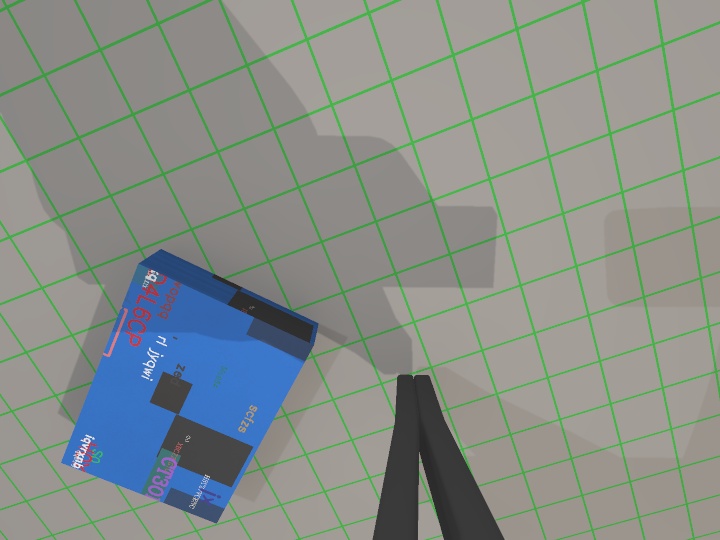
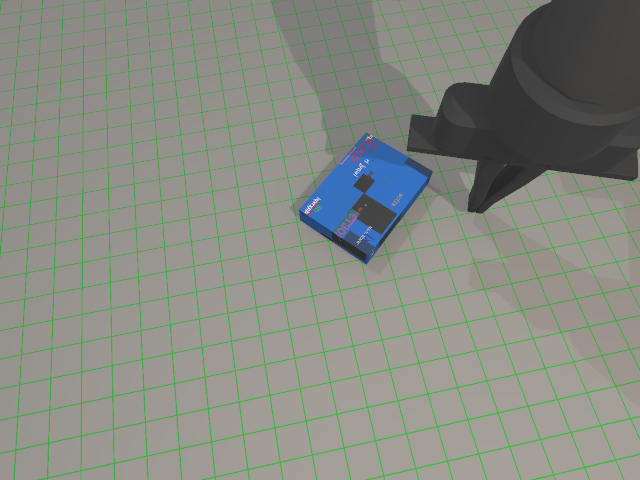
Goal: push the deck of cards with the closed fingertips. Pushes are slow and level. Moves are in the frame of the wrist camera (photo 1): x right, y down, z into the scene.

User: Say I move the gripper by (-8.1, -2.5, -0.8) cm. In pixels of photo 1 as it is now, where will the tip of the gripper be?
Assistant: (170, 321)

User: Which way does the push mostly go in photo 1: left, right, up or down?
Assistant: left

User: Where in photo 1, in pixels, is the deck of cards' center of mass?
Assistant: (190, 392)

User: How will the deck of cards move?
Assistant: It slides, and turns counterclockwise by about 45° (seen from above).

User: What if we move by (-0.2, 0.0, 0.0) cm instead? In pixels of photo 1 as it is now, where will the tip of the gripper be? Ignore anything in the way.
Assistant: (405, 390)

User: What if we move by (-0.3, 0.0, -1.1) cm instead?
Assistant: (405, 399)

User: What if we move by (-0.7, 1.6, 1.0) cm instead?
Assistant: (391, 427)

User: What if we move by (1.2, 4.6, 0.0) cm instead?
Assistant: (448, 522)
